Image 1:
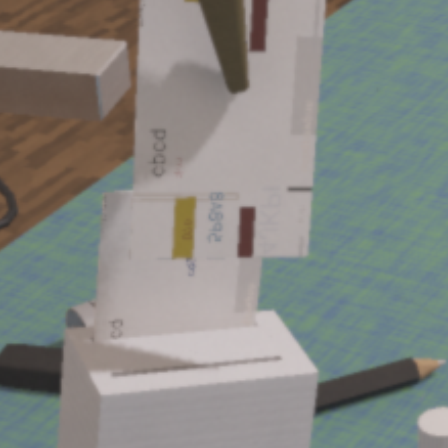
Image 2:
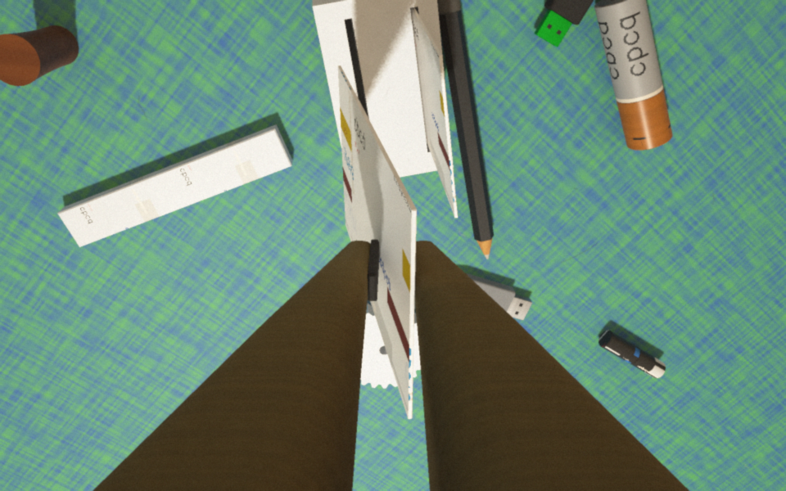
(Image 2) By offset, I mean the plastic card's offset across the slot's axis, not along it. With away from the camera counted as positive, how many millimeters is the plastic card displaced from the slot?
0.7 mm
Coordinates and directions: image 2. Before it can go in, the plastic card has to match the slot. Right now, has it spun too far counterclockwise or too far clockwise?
clockwise
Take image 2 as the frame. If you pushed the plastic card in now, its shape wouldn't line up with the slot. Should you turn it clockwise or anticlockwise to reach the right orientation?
Turn it anticlockwise.
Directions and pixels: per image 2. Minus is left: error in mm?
-8.9 mm
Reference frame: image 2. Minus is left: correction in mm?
8.9 mm
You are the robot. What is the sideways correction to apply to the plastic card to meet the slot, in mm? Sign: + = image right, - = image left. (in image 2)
+8.9 mm
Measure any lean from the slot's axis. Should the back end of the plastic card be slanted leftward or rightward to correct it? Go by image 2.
It should be slanted leftward.
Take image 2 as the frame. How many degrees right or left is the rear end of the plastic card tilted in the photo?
7° right.
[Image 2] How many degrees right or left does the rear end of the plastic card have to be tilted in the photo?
7° left.
